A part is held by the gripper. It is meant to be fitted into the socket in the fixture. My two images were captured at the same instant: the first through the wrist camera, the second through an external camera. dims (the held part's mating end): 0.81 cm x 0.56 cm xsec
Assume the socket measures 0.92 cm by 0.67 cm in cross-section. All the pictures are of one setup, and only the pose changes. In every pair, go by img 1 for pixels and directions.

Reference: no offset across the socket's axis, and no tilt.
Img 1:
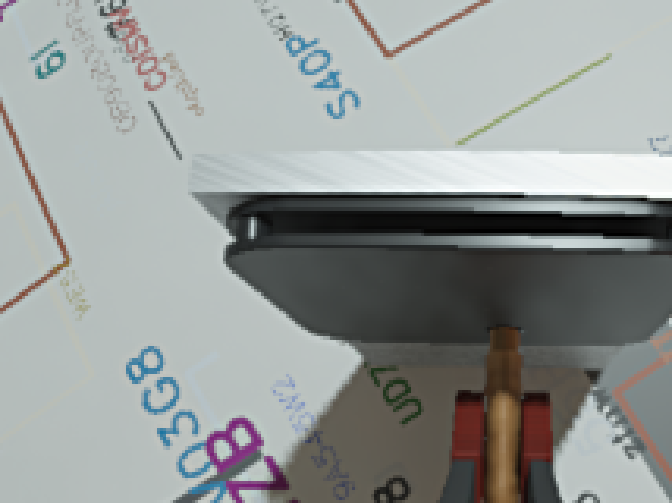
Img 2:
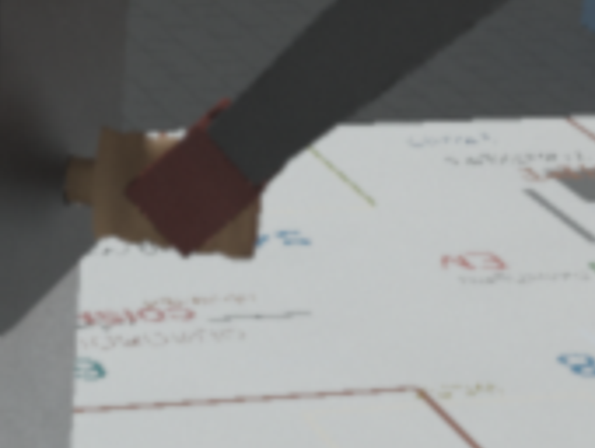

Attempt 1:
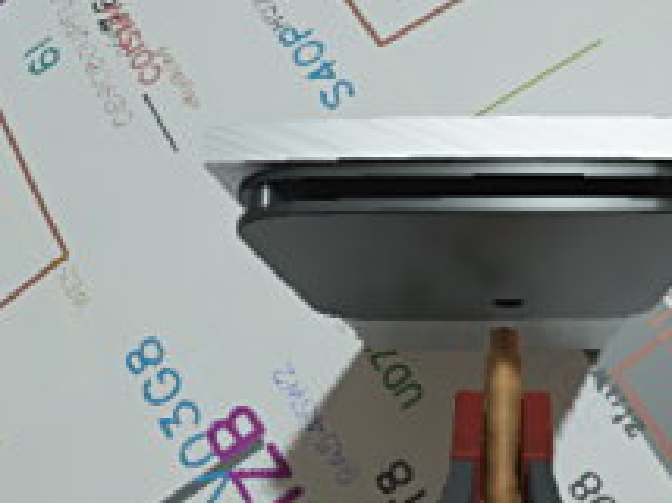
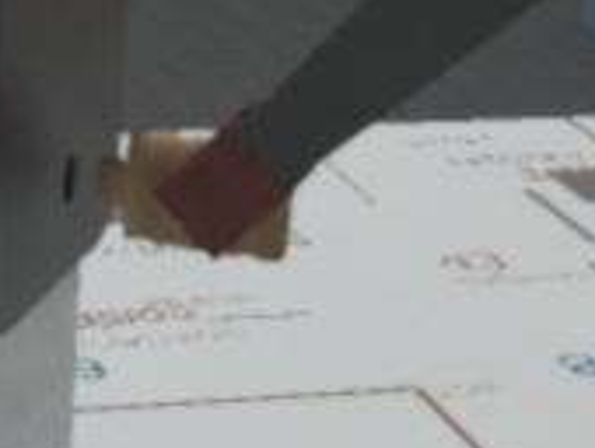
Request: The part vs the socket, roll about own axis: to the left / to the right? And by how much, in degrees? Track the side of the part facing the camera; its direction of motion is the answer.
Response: left, 0.4 degrees
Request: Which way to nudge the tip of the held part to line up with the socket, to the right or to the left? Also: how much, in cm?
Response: right, 0.09 cm
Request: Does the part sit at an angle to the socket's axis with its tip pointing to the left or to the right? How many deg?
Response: right, 1.4 degrees
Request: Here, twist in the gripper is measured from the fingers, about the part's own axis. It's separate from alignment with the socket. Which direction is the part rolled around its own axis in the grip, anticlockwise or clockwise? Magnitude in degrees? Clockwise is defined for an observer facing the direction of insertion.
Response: clockwise, 0.1 degrees
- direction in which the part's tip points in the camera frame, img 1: [0.02, -0.98, 0.18]
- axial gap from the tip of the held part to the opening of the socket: 0.55 cm

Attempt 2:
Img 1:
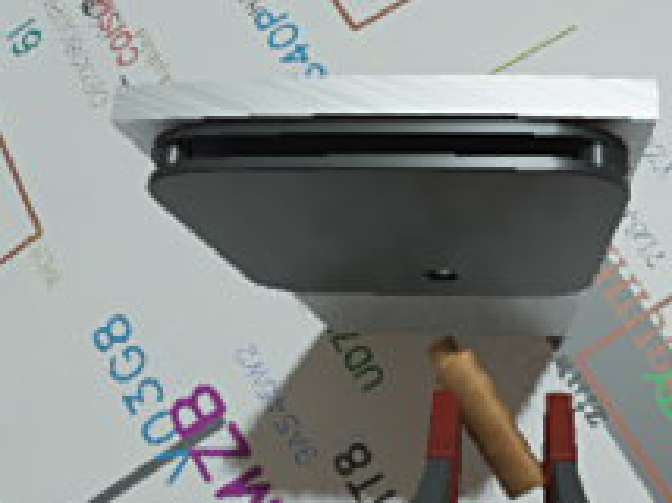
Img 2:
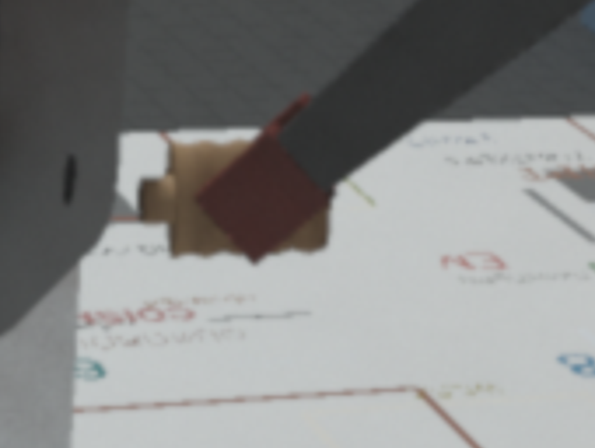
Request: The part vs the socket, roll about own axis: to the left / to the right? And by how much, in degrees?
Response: right, 15.4 degrees
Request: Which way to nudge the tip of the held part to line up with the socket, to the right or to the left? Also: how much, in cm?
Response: left, 0.01 cm
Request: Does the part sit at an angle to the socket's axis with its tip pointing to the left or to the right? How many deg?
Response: left, 32.4 degrees
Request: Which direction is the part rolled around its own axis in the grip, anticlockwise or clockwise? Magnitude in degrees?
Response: clockwise, 15.4 degrees
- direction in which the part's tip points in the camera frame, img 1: [-0.52, -0.84, 0.15]
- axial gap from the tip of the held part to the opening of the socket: 1.25 cm
